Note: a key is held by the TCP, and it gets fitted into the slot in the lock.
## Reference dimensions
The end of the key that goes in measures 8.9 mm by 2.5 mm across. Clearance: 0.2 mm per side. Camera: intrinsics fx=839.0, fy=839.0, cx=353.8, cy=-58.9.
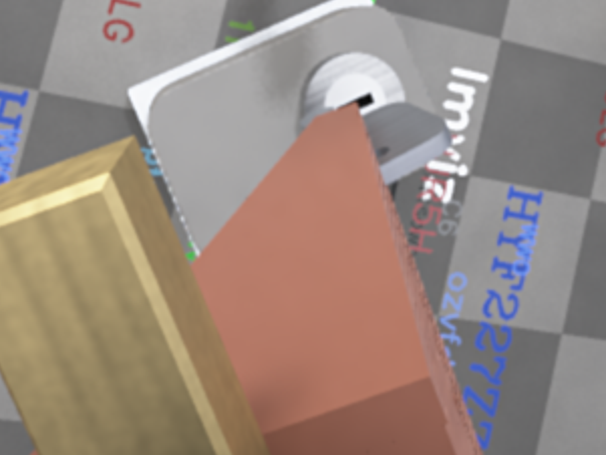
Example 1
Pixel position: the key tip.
x=314, y=116

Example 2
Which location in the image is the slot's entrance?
x=355, y=105

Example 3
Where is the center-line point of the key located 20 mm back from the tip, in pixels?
x=344, y=135

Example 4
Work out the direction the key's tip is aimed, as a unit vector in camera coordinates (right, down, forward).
[-0.35, 0.00, 0.94]

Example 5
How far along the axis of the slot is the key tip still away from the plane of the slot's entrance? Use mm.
Can't tell exactly when looking along the axis: about 0 to 17 mm. A side view would help.

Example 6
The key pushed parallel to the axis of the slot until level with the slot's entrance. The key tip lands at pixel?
x=308, y=113

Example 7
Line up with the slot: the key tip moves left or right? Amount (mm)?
11 mm right

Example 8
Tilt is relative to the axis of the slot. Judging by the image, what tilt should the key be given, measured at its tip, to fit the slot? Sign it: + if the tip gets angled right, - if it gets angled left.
7°

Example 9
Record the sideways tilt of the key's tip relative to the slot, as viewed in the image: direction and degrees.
Left, 7°

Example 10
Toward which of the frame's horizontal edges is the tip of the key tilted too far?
Toward the top edge

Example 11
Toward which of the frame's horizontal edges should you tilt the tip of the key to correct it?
Toward the bottom edge

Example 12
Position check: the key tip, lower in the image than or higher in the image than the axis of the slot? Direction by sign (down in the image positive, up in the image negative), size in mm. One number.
2
